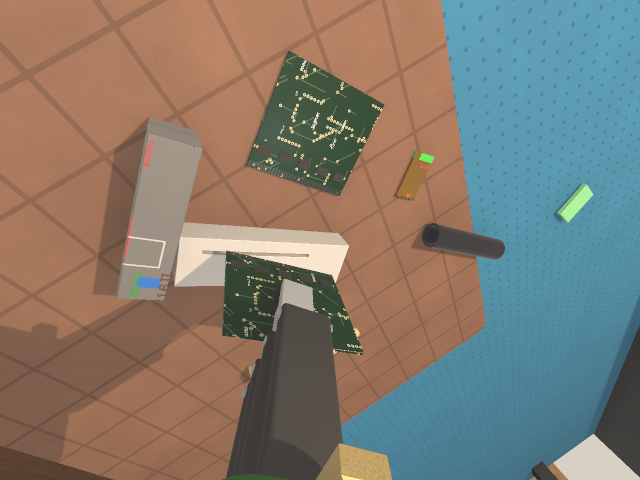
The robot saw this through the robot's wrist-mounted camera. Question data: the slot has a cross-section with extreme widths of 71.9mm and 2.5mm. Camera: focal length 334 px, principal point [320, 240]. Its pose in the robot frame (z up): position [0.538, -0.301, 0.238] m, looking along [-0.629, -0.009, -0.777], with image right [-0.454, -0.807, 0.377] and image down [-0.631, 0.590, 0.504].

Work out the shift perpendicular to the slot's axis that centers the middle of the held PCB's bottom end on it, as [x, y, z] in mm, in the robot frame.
[6.3, 9.1, 0.0]
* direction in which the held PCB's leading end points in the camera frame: [-0.21, -0.50, 0.84]
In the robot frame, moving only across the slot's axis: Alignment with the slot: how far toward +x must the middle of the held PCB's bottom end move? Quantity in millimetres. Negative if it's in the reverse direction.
6
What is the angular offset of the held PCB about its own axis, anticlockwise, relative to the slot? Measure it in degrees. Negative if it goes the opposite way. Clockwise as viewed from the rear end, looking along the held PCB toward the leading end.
-7
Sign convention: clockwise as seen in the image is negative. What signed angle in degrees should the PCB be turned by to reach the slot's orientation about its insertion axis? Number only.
7
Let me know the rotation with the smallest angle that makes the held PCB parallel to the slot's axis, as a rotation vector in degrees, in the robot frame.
[8, -7, 0]
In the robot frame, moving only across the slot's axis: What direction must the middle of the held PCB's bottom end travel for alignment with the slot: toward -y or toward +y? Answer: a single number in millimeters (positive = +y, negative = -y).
9
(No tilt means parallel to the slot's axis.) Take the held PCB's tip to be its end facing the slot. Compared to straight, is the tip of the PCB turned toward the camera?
No
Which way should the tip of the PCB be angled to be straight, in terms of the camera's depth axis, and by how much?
Toward the camera, 5°
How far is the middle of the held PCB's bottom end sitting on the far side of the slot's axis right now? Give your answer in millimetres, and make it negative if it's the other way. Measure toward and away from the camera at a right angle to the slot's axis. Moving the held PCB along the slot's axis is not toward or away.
4
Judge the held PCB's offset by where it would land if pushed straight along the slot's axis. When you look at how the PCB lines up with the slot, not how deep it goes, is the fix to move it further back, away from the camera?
No
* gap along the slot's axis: 15 mm
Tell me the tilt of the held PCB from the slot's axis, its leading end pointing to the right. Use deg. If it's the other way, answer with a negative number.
9
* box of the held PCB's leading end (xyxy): [228, 250, 330, 276]
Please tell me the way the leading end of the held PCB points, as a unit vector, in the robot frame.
[-0.12, -0.13, -0.98]
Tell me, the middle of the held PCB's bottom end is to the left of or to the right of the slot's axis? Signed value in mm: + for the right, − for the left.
10
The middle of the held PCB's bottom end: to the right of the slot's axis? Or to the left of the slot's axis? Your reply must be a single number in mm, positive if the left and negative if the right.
-10
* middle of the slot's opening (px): [259, 254]
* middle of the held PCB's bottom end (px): [282, 264]
